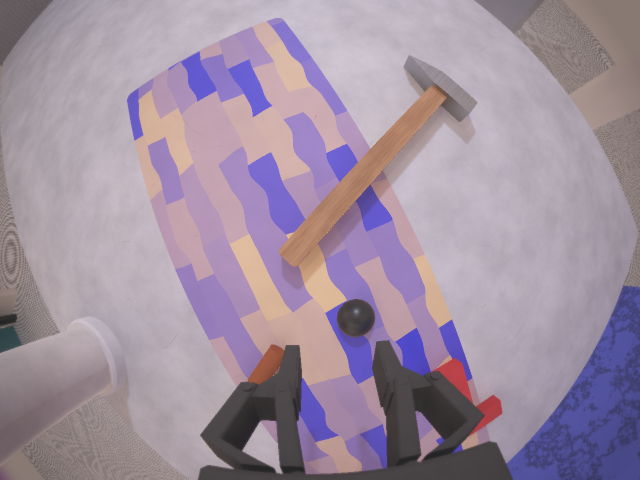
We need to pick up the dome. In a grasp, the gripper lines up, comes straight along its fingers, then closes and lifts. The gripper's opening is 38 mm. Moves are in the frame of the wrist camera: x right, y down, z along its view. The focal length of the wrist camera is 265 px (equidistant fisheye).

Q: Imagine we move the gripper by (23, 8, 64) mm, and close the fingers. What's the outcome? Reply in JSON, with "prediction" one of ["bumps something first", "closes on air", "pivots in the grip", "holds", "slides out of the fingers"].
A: {"prediction": "closes on air"}

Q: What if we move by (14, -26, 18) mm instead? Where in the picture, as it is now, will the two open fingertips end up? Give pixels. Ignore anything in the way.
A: (326, 302) and (392, 299)

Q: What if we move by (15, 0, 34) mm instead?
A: (327, 336) and (386, 332)

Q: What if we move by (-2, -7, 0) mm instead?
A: (296, 346) and (371, 343)

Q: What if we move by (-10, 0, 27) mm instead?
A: (288, 339) and (350, 337)
